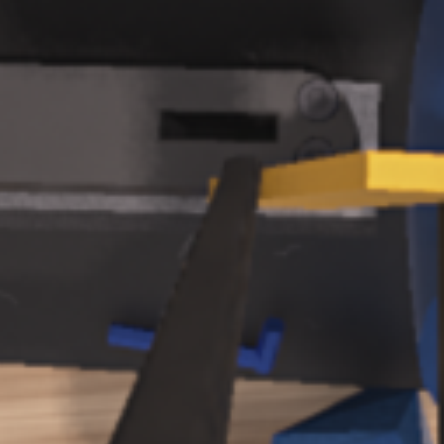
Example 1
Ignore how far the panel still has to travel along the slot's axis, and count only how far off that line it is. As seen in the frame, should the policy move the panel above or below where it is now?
Above

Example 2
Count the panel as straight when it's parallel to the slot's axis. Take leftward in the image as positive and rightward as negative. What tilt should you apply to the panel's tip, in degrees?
-23°

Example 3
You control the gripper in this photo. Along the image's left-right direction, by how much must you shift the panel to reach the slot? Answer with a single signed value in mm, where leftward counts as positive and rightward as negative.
+8 mm

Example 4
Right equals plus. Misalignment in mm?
8 mm
